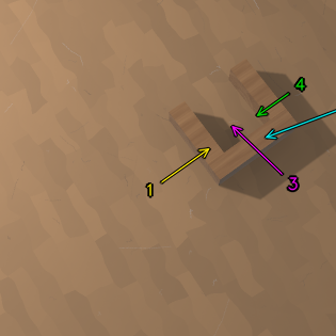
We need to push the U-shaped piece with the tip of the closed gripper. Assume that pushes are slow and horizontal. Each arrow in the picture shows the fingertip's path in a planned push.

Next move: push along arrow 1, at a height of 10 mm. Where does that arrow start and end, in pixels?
From (161, 182) to (208, 149)

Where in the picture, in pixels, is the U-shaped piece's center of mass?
(237, 128)

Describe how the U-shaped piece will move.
It slides along with almost no turn.
